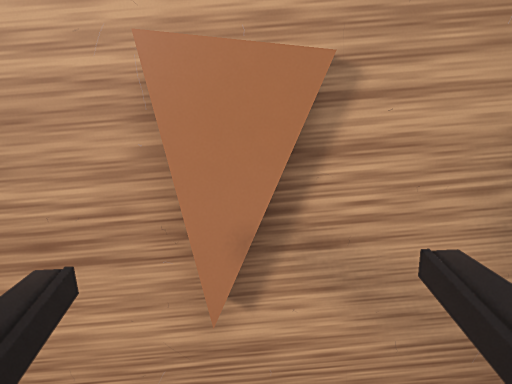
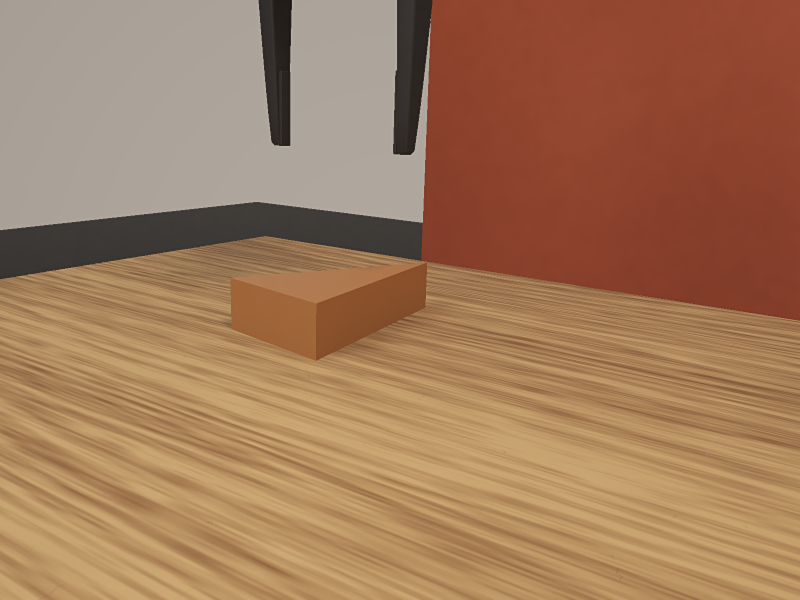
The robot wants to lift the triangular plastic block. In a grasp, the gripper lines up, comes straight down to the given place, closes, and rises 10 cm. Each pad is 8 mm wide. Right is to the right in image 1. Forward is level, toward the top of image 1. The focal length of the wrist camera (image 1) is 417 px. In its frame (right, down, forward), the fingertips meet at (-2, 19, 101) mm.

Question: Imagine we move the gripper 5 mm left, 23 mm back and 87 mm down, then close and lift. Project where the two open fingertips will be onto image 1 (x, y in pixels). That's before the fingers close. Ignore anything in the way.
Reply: (143, 226) and (324, 217)

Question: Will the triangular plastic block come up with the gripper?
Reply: Yes.

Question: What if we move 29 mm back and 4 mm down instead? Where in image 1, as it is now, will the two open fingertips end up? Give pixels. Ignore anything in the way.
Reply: (96, 366) and (400, 350)

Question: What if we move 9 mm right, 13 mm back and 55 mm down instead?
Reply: (161, 234) and (379, 223)
